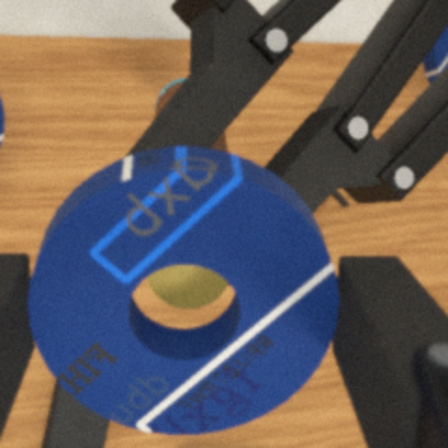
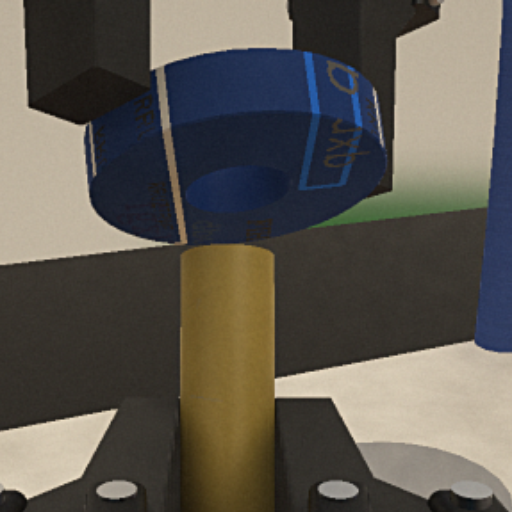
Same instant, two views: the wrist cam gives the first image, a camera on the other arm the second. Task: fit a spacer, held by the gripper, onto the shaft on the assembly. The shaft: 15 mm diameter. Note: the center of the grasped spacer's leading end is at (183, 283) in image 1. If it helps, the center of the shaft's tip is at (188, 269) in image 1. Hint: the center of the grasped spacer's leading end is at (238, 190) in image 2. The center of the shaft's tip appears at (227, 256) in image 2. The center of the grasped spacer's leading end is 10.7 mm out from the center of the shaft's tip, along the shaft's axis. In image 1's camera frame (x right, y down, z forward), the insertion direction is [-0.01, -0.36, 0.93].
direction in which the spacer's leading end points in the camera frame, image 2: [0.11, 0.98, -0.14]
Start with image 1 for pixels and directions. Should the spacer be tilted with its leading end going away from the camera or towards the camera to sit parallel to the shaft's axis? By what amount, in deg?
8° away
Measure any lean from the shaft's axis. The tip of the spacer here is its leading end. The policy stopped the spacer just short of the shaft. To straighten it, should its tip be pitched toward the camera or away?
Its tip should be pitched away from the camera.
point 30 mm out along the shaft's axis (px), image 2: (227, 75)
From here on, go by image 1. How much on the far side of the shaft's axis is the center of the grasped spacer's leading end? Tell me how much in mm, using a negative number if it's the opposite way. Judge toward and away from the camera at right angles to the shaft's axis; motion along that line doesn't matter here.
-2
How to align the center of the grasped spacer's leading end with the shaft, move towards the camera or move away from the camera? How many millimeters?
2 mm away
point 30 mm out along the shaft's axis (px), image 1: (189, 344)
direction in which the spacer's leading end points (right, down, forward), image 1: [-0.03, -0.49, 0.87]
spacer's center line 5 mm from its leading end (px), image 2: (235, 161)
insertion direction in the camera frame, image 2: [0.00, 1.00, -0.06]
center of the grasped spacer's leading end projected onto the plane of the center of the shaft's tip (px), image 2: (238, 256)
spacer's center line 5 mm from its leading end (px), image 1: (183, 299)
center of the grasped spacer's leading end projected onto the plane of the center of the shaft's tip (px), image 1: (183, 261)
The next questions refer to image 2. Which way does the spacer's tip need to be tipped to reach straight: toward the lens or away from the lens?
Away from the lens, by 5°.
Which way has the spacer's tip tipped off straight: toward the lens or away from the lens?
Toward the lens, by 5°.
